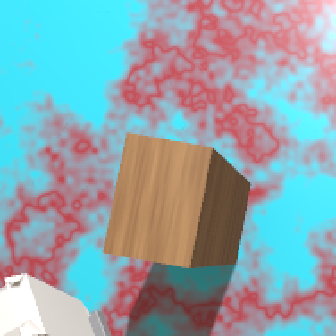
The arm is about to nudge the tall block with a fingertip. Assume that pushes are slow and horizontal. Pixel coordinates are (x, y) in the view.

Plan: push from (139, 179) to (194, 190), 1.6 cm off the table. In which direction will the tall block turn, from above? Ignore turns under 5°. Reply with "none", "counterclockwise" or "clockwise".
clockwise
